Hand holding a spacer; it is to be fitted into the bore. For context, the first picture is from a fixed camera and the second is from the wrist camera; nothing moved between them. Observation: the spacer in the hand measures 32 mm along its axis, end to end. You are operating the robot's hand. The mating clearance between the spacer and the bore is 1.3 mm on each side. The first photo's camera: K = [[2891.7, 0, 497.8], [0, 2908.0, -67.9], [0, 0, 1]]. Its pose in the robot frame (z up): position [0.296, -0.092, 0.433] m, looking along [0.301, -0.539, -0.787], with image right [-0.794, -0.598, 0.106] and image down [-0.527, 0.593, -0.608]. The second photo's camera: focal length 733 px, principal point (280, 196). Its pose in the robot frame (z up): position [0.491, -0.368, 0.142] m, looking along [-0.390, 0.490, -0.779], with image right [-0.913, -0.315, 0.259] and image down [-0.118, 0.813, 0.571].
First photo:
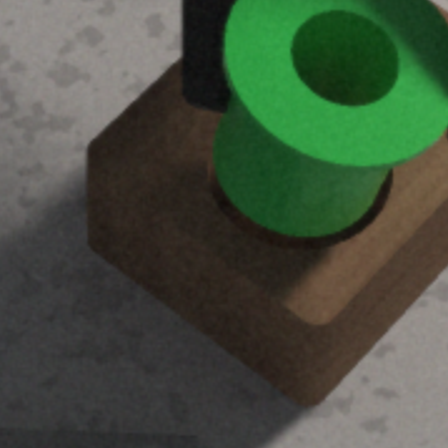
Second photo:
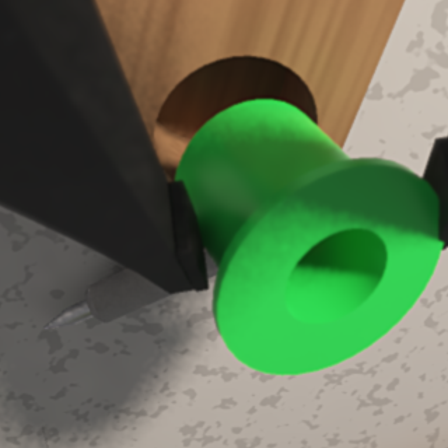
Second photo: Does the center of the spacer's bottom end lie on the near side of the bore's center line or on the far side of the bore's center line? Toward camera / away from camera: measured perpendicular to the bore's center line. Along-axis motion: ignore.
far side
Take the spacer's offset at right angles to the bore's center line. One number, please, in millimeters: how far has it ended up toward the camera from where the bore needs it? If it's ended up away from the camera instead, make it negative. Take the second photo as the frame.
-3.4 mm
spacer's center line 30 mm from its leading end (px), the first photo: (342, 64)
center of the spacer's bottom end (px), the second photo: (249, 171)
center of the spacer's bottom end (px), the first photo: (297, 159)
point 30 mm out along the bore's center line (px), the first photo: (310, 65)
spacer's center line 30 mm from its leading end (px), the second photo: (331, 270)
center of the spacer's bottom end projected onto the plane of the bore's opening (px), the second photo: (240, 148)
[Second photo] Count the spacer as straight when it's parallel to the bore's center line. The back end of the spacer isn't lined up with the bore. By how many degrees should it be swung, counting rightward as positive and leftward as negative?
-11°
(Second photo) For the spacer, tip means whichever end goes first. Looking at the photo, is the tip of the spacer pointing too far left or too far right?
It's pointing too far left.
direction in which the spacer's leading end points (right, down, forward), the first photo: [-0.29, 0.55, 0.78]
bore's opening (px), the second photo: (238, 132)
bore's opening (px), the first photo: (300, 169)
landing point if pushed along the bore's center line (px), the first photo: (294, 186)
